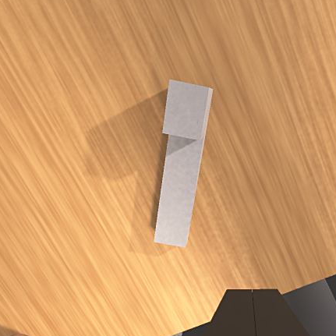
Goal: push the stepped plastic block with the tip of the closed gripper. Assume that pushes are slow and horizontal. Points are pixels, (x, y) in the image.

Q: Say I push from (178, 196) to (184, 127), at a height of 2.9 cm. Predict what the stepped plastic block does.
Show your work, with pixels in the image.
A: In the image, it goes mostly up.
The center of mass is at (184, 151).
The push's line passes through the center of mass.
Pushing up, through the center of mass, slides it with almost no turn.
Answer: It slides along with almost no turn.
